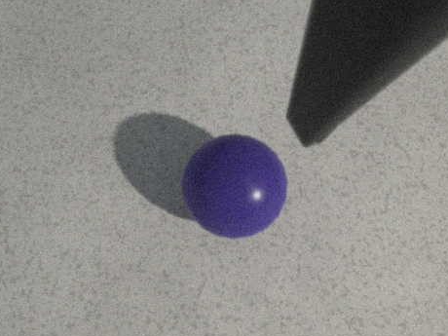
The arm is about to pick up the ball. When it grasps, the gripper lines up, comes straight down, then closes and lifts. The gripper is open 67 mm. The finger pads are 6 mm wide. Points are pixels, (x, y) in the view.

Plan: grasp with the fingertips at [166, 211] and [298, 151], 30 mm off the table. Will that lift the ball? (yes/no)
yes
